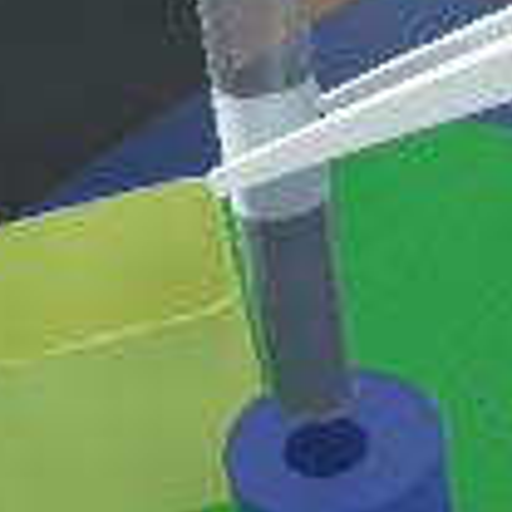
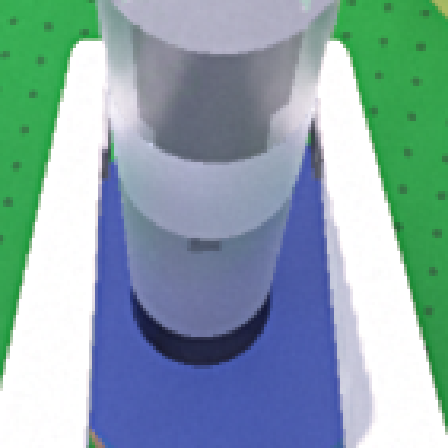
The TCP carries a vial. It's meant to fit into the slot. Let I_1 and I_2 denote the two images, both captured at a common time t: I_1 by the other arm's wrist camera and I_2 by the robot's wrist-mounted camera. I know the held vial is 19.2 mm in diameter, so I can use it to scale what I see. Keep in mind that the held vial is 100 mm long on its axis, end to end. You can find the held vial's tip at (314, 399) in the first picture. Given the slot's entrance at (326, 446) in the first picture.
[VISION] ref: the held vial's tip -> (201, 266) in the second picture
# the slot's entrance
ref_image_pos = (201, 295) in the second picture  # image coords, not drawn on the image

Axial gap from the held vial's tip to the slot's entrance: 13.5 mm
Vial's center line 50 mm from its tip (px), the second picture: (208, 148)
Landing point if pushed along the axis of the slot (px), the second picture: (205, 289)
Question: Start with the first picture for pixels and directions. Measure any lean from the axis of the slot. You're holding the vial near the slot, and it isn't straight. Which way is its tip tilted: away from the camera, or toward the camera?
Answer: toward
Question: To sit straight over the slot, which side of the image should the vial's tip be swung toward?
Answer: Right
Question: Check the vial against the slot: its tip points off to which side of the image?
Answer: Left
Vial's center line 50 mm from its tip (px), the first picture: (280, 196)
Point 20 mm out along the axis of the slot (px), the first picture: (312, 378)
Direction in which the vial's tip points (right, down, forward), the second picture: [0.00, 0.40, 0.92]
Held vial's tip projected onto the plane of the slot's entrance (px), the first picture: (324, 444)
